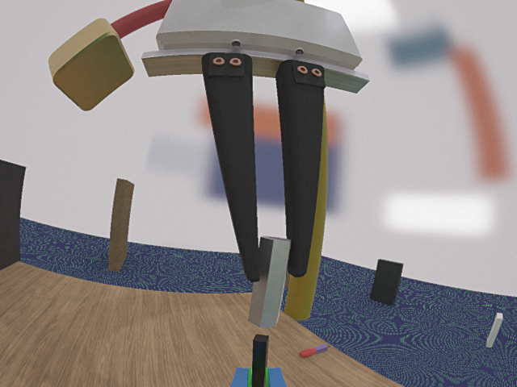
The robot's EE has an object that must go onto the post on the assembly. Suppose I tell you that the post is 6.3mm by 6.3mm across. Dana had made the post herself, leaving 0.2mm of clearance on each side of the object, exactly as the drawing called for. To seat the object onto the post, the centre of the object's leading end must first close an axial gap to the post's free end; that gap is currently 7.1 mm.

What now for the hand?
Swing the object's back end 6° left, pivoting on its leading end. Shift the object 0.6 mm left and 4.6 mm towards the camera. Then guide it straight on.
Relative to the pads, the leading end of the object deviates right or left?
left
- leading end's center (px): [263, 321]
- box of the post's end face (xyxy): [252, 333, 269, 342]
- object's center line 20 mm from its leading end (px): [269, 283]
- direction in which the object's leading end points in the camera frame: [-0.14, 0.99, -0.10]
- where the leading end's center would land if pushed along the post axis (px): [262, 333]
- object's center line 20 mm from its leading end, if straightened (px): [264, 282]
